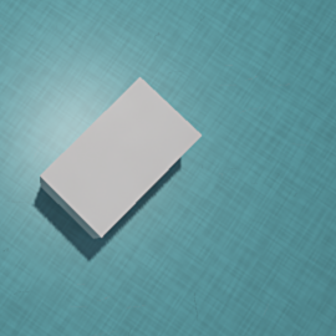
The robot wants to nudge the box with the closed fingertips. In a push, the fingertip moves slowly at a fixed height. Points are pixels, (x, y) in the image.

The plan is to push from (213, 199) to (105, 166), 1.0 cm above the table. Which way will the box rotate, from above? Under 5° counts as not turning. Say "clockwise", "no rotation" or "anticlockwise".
no rotation
